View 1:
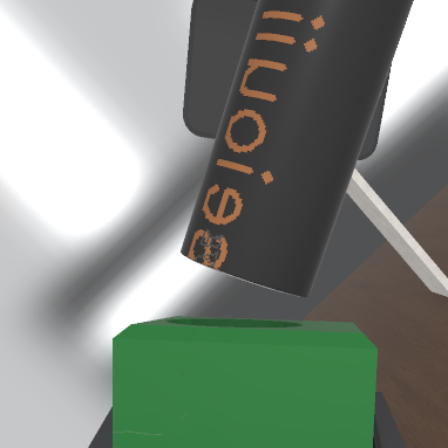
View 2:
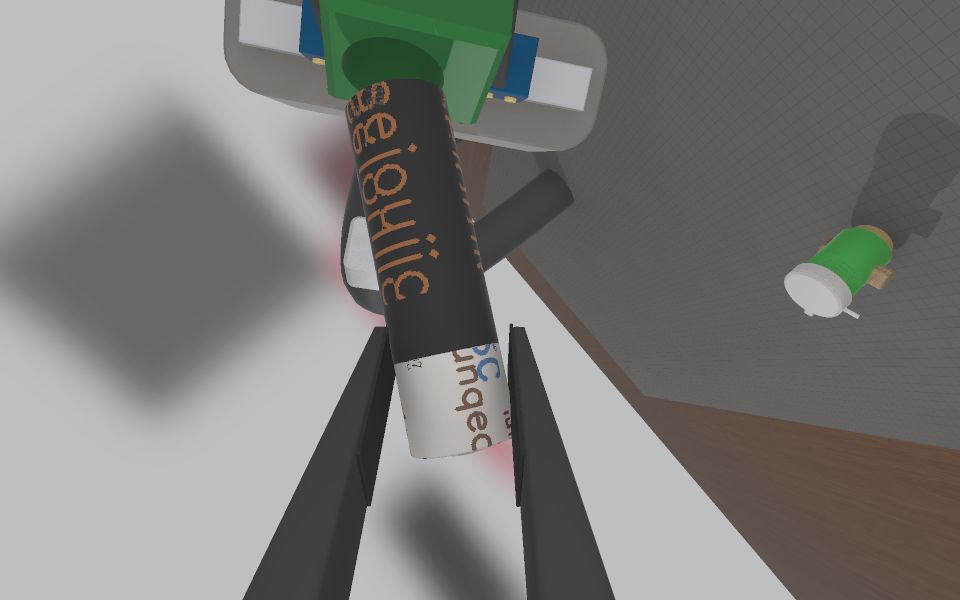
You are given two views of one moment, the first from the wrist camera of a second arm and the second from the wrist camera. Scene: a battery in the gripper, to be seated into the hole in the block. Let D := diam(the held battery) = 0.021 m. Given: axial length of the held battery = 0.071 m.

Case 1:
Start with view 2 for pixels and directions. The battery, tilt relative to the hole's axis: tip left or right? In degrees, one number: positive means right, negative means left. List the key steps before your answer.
Tip at (396, 106)
50 mm back along its center line: (444, 342)
If it were straight, that would be at (366, 344)
The difference has a component of 78.6 px right
At about 5.26 px/mm, that's 78.6 / 5.26 = 14.9 mm
Its tail end leans asin(14.9 / 50) = 17° that way, so its tip points left
Answer: -17
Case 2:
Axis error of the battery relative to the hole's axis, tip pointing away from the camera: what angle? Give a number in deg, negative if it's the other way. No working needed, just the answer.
-3
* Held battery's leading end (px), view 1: (244, 276)
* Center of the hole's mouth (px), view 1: (234, 322)
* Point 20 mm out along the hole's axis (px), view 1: (238, 192)
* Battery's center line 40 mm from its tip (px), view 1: (332, 12)
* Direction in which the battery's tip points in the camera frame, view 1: [-0.33, 0.93, 0.17]
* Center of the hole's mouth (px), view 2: (393, 74)
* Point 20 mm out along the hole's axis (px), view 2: (382, 161)
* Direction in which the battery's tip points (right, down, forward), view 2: [-0.21, -0.97, 0.11]
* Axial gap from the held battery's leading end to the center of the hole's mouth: 7.3 mm
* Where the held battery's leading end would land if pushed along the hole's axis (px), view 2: (400, 75)
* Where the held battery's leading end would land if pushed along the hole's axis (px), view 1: (243, 322)
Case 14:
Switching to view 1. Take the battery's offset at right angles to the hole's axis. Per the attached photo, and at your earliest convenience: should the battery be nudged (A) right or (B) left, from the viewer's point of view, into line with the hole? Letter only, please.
B
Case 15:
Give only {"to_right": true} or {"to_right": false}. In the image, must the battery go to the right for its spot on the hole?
{"to_right": false}
